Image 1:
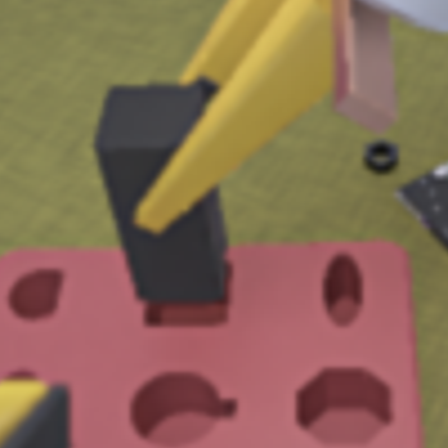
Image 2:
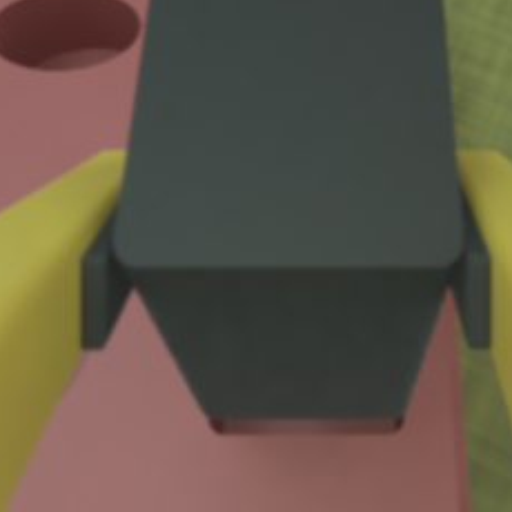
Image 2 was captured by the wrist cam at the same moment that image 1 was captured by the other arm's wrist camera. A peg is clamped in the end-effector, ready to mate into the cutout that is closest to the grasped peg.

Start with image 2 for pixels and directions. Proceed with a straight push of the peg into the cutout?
Yes. It's lined up and straight, so push it straight in.
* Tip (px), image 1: (183,268)
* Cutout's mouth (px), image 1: (188,292)
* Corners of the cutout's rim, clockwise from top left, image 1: (151,262), (233,260), (228,325), (141,326)
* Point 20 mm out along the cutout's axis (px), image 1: (179,251)
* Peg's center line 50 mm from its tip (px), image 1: (155,150)
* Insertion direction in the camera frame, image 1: [0.06, 0.78, 0.63]
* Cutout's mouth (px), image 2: (308,327)
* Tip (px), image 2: (306,305)
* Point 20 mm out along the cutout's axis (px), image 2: (305,289)
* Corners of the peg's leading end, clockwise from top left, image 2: (214,206), (401,206), (410,418), (197,419)
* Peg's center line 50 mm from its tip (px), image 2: (297,162)
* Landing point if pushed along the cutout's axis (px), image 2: (307,327)
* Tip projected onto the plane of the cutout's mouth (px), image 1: (188,293)

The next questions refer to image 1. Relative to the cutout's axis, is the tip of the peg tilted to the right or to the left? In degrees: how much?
0°
